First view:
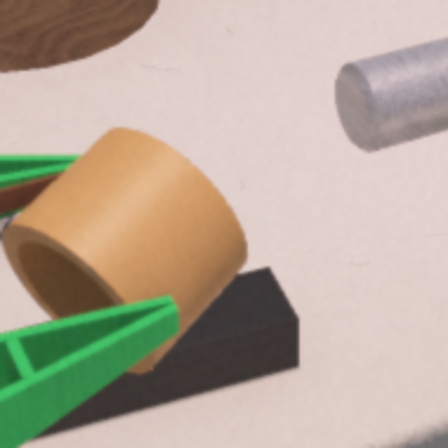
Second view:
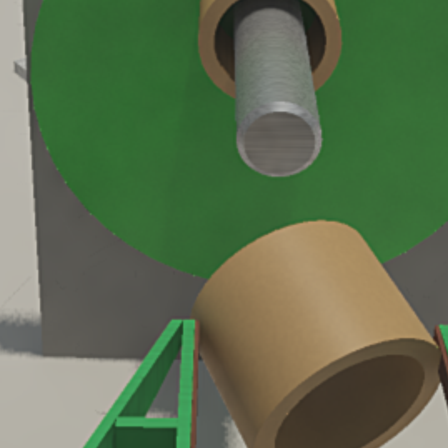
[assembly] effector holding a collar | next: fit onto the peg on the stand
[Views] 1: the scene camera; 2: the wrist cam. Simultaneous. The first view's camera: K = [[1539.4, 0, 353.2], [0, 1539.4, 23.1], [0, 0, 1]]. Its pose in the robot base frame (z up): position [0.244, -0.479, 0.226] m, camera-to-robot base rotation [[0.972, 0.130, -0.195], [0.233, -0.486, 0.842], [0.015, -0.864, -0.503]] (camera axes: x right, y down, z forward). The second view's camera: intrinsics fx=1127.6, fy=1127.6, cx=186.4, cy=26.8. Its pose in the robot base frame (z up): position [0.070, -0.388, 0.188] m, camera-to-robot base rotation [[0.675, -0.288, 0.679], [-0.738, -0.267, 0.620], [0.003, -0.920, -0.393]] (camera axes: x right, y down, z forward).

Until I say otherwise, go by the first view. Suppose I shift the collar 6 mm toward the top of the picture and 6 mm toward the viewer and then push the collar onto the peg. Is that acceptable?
Not yet. Swing the collar's back end 27° toward the top of the picture and 11° away from the viewer, pivoting on its leading end. Then make that move, and guide it straight on.
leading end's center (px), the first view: (174, 200)
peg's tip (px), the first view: (351, 109)
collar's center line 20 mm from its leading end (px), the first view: (80, 295)
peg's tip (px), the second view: (279, 143)
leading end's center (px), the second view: (279, 290)
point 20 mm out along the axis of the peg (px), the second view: (285, 209)
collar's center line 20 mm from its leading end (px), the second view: (347, 405)
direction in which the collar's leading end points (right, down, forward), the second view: [-0.39, -0.59, 0.71]
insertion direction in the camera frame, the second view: [0.03, -0.39, 0.92]
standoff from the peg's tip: 29 mm
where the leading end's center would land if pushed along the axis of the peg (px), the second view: (271, 186)
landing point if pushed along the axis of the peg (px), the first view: (347, 150)
